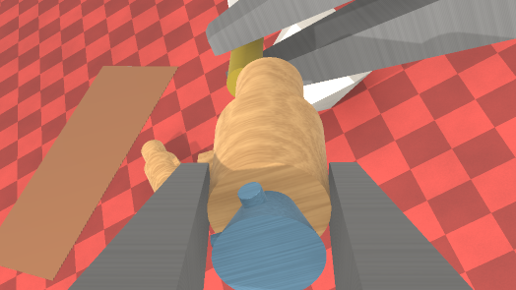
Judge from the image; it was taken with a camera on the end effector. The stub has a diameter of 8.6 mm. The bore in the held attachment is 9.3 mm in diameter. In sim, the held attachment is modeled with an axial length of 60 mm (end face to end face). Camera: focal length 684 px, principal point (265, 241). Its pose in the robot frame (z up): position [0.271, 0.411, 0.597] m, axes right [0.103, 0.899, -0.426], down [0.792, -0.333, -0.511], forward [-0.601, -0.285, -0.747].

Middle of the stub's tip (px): (244, 84)
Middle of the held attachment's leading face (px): (269, 87)
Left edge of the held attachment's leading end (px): (236, 85)
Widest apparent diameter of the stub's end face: 35 px
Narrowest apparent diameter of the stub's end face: 32 px
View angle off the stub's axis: 26°
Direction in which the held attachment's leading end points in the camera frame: [0.01, -0.68, 0.73]
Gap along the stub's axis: 1.5 mm
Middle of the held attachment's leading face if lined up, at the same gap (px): (243, 86)
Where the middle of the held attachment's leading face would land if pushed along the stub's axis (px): (269, 84)
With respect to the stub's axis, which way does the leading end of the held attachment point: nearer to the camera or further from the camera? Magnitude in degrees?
Nearer, 5°
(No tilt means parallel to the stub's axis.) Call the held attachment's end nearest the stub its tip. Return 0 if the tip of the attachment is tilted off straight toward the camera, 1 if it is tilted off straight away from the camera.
0
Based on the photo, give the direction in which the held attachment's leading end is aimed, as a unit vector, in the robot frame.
[-0.98, 0.03, -0.20]
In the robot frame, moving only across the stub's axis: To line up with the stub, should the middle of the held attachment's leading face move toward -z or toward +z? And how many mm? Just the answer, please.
+z, 2.8 mm
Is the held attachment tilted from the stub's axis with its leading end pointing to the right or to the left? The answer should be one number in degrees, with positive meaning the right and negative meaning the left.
-1
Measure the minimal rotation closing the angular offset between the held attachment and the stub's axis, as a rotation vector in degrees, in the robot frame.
[0, -5, 1]
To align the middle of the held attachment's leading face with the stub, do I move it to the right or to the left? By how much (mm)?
Left, 6.4 mm
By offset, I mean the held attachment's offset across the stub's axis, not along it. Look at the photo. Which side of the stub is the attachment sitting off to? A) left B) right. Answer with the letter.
B
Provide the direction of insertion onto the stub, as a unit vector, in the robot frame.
[-0.96, 0.00, -0.28]
